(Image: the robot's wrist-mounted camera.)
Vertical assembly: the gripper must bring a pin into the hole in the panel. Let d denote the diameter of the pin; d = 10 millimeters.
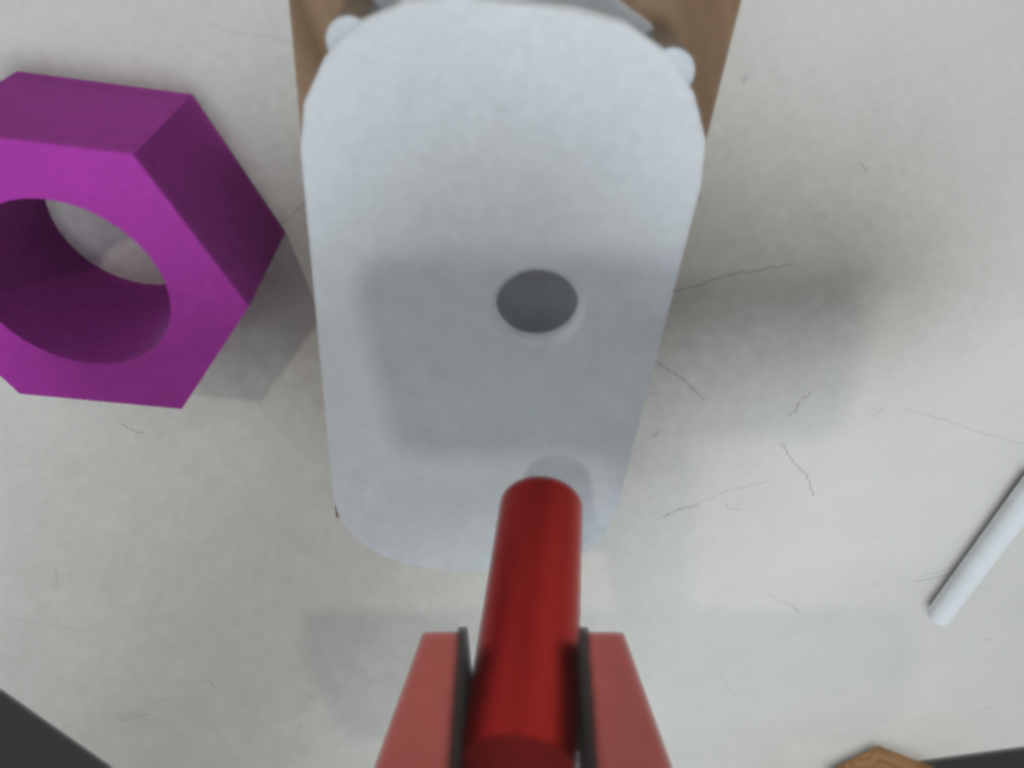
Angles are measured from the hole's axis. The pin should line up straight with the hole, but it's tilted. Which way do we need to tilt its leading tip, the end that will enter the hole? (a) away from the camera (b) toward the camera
b
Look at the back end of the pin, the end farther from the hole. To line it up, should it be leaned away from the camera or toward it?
Away
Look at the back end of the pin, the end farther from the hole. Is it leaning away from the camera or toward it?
Toward it
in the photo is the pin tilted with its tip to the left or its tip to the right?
right
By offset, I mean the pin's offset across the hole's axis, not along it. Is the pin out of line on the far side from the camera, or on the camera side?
On the far side from the camera, 17 mm.
